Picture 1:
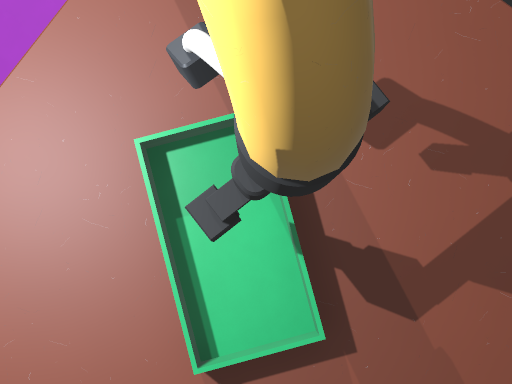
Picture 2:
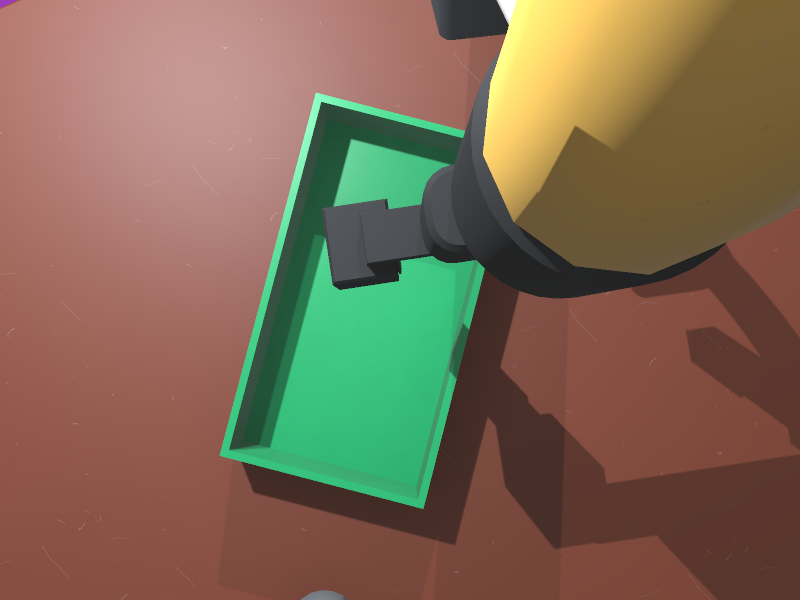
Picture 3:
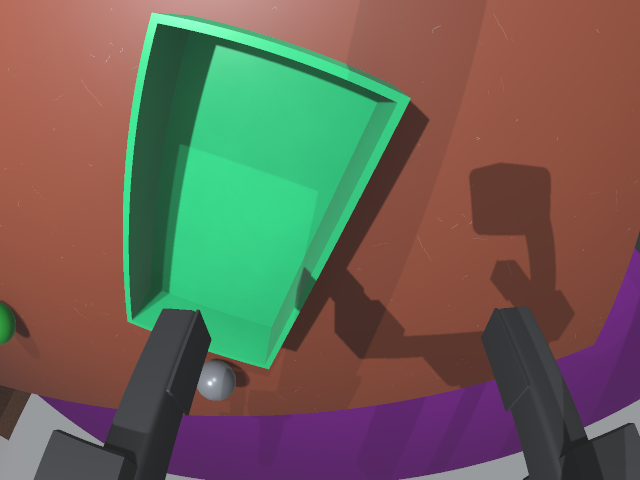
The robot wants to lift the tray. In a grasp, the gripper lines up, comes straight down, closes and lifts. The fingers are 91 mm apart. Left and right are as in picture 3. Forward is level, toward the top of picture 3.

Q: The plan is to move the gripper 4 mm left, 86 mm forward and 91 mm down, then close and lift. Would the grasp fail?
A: Yes

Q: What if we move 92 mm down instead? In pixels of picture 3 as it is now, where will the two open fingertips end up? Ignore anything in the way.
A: (258, 193) and (425, 192)

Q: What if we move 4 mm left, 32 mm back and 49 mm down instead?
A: (241, 290) and (426, 290)

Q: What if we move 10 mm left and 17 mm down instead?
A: (193, 286) and (445, 288)

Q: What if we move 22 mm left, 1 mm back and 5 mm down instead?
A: (154, 311) and (422, 317)
